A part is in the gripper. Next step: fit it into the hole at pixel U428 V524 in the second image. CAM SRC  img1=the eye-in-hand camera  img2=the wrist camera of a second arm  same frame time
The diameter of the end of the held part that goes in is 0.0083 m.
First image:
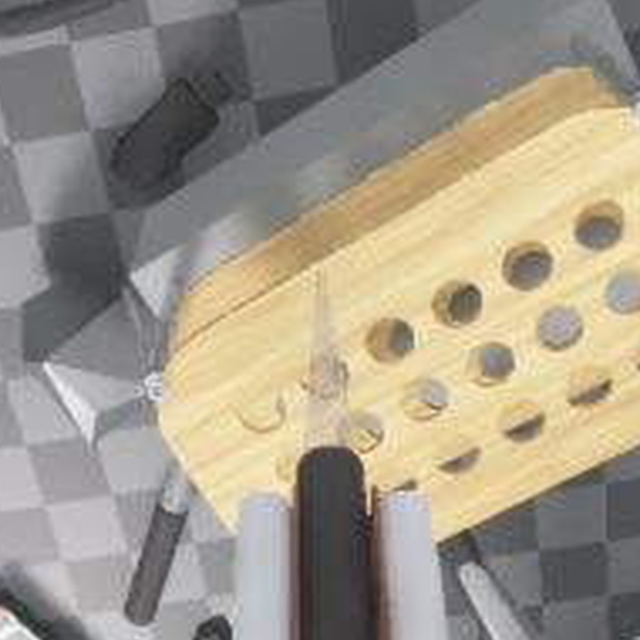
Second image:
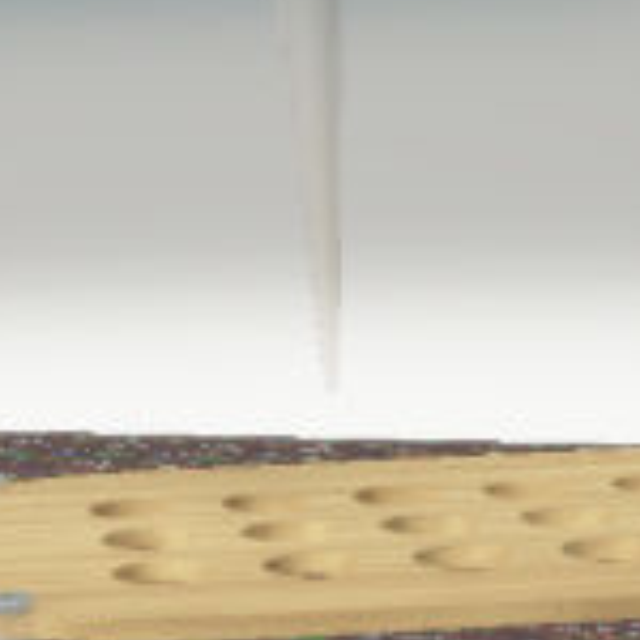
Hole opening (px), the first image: (424, 399)
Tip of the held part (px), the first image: (321, 274)
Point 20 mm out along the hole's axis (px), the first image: (435, 450)
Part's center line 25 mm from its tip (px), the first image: (325, 358)
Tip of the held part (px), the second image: (331, 391)
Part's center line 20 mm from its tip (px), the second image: (322, 213)
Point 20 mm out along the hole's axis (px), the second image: (434, 318)
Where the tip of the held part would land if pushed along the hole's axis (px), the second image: (331, 461)
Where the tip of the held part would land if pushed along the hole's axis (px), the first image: (320, 258)

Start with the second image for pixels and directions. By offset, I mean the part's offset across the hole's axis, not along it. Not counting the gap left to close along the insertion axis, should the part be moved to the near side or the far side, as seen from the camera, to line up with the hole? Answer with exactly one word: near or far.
near

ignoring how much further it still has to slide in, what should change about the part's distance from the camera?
make it closer

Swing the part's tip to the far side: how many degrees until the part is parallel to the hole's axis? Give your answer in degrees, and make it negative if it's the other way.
-10

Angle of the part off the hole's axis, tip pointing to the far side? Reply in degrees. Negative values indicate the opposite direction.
10

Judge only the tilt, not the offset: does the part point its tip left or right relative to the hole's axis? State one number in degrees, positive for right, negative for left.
3

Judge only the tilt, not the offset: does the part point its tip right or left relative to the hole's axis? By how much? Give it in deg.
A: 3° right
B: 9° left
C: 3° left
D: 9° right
A

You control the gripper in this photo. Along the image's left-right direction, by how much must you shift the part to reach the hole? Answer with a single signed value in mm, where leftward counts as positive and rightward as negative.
-10.5 mm

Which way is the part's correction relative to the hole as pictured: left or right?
Right
